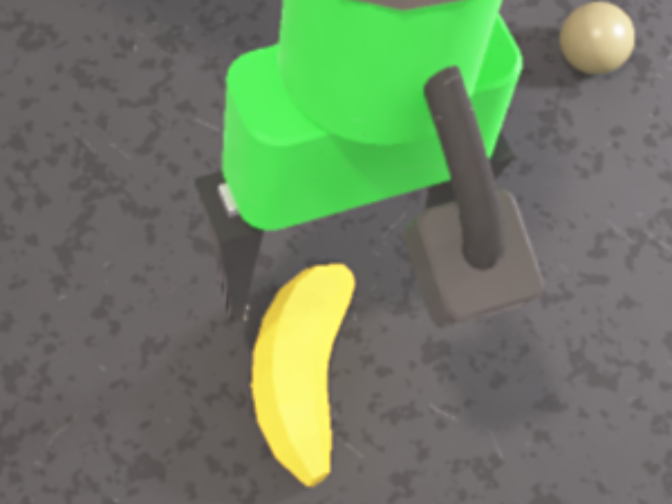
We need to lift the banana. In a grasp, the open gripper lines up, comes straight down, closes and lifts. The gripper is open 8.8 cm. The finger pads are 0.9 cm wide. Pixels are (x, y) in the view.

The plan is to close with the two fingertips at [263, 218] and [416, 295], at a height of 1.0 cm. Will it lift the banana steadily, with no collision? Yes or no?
No
